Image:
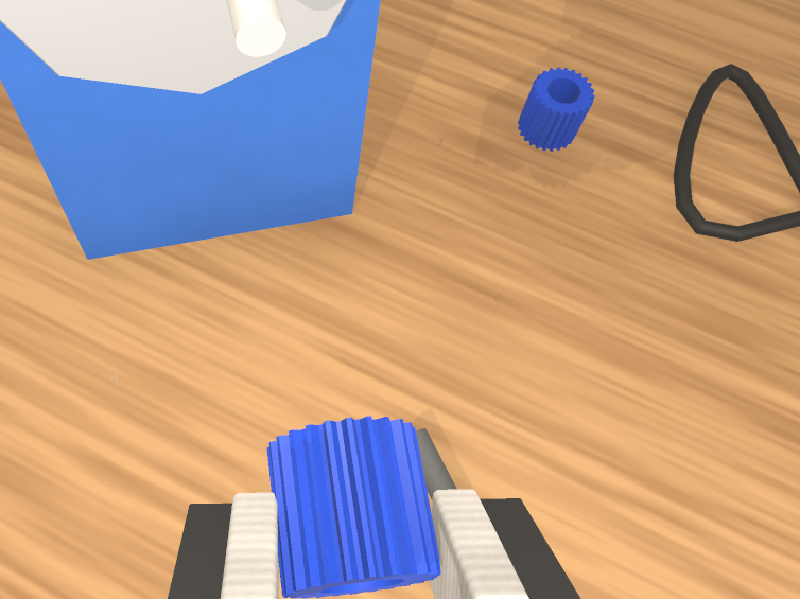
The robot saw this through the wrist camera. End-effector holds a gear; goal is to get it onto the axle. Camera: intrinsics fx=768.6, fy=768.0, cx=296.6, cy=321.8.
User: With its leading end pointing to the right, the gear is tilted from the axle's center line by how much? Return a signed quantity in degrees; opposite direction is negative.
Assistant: +5
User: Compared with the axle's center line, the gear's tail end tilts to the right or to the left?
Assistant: Left
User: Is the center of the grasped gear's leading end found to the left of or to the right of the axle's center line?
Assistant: Left
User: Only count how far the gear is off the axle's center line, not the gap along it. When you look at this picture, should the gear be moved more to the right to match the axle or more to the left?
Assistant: right
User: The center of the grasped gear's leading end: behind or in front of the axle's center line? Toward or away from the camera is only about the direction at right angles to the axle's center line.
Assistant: Behind
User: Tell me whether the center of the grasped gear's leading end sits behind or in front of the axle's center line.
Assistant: Behind
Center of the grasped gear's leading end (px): (341, 440)
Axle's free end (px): (260, 37)
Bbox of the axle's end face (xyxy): [235, 17, 285, 56]
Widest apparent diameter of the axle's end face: 51 px
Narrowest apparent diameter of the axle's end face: 38 px
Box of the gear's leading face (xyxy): [275, 419, 407, 458]
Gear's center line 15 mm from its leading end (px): (354, 529)
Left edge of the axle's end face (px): (236, 44)
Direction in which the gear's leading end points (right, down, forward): [-0.12, -0.90, 0.41]
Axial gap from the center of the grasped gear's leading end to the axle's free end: 90.6 mm
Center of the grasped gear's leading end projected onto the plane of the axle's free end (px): (248, 49)
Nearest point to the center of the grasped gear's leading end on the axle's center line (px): (359, 432)
